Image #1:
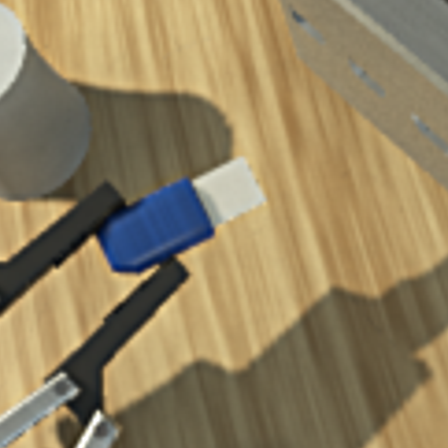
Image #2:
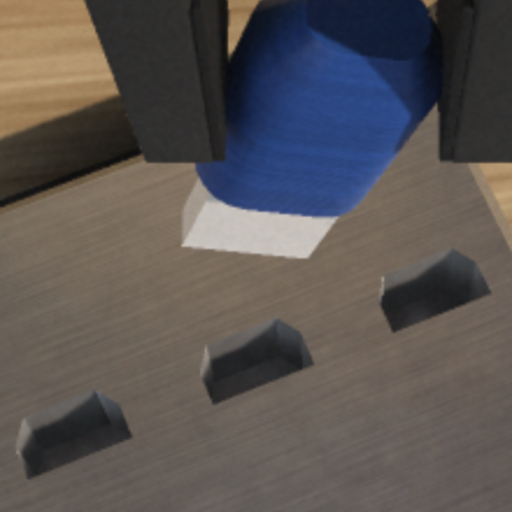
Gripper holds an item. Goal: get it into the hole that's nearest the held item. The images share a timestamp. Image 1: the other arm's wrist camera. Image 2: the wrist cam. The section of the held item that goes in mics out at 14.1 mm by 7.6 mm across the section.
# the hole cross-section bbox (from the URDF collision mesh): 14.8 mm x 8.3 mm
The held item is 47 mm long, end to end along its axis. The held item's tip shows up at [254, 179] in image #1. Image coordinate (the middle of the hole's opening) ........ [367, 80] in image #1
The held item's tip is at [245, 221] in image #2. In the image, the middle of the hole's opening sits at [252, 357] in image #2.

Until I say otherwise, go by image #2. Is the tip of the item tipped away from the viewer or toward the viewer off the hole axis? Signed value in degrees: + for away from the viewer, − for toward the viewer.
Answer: 3
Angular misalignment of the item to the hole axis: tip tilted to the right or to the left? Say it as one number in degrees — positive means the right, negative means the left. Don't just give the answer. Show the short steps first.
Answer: Tip at [245, 221]
30 mm back along its center line: [315, 106]
If it were straight, that would be at [229, 96]
The difference has a component of 84.4 px to the right
At about 10.64 px/mm, that's 84.4 / 10.64 = 7.9 mm
Its tail end leans asin(7.9 / 30) = 15° that way, so its tip points to the left
Answer: -15
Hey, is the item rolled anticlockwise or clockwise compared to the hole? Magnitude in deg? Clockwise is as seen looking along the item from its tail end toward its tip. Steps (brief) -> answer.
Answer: Across its tip, its midline runs from [182, 214] to [306, 227]
Matched to the hole, that would run from [186, 238] to [302, 204]
So it's rolled about 23° clockwise
Answer: Clockwise, 23 degrees
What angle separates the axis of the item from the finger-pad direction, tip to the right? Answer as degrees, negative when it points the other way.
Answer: -16
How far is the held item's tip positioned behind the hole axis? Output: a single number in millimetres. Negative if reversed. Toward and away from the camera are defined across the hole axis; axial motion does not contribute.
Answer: 1.4
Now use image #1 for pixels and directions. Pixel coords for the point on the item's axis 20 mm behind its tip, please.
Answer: [191, 211]
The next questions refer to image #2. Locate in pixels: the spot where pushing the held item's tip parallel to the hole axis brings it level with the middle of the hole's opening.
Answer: [261, 346]
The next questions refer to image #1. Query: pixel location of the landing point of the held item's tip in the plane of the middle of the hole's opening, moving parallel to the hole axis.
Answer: [364, 78]
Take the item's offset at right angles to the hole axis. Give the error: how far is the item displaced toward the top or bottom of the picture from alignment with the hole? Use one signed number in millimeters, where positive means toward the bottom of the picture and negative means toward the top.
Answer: -1.1 mm
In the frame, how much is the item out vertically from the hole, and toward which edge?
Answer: 1.1 mm, toward the top edge
